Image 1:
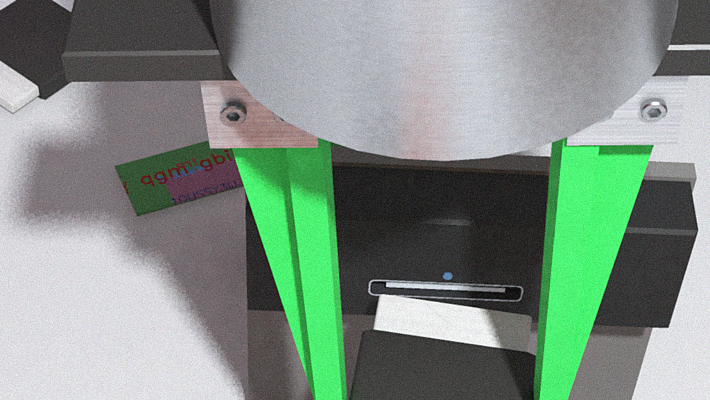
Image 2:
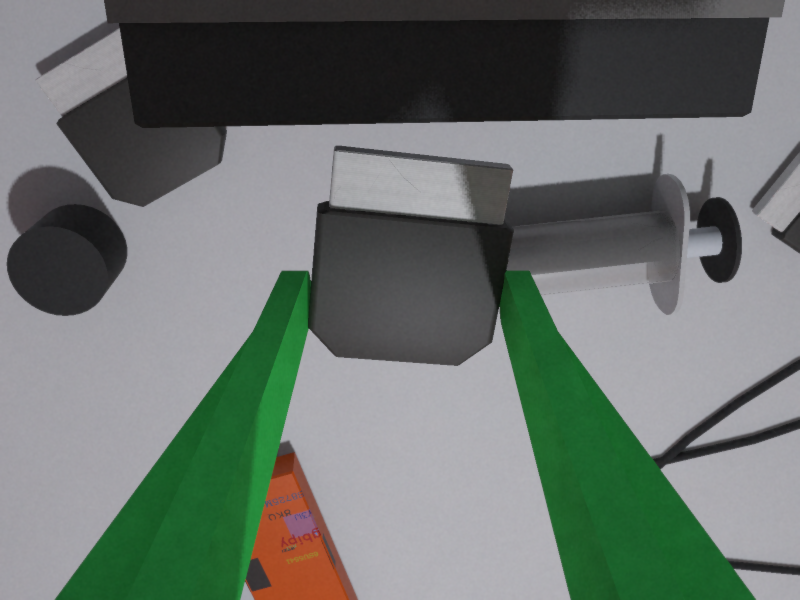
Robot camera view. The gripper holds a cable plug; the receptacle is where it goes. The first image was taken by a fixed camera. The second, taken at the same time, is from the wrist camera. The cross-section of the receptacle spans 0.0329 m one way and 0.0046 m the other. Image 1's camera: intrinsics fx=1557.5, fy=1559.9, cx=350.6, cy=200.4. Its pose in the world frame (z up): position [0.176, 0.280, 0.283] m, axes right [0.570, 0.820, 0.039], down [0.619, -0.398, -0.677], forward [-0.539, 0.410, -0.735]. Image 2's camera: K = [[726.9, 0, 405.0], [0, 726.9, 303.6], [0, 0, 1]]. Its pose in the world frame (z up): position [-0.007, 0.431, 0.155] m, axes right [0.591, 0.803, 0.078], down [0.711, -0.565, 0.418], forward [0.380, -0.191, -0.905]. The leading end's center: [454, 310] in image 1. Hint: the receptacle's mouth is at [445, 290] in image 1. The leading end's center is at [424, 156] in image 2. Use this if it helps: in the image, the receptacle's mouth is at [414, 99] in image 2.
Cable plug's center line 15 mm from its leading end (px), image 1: [446, 366]
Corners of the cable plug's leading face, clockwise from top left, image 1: [379, 292], [532, 315], [529, 327], [378, 305]
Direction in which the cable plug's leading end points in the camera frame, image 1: [0.15, -0.72, 0.68]
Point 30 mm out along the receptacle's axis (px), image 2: [414, 256]
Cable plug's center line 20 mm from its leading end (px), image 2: [410, 260]
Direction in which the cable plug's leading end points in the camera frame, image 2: [0.13, -0.91, -0.40]
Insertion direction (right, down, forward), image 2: [0.00, -0.91, -0.42]
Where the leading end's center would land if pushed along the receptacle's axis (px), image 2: [424, 104]
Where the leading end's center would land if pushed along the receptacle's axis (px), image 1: [453, 276]
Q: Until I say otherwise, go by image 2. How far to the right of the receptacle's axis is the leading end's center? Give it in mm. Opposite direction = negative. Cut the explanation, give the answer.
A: +1.8
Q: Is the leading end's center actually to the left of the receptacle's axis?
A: No
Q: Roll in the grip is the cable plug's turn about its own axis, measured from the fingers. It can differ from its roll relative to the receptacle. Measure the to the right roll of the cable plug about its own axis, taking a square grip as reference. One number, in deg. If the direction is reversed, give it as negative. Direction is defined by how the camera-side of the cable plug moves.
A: +4.6
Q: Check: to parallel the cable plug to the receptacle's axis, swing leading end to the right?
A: No
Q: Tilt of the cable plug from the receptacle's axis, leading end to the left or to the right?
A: Right
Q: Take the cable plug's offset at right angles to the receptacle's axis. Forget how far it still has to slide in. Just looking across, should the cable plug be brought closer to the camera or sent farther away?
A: farther away
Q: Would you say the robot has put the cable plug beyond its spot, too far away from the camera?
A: No
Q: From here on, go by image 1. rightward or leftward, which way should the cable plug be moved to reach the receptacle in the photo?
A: leftward
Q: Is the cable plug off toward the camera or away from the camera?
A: toward the camera
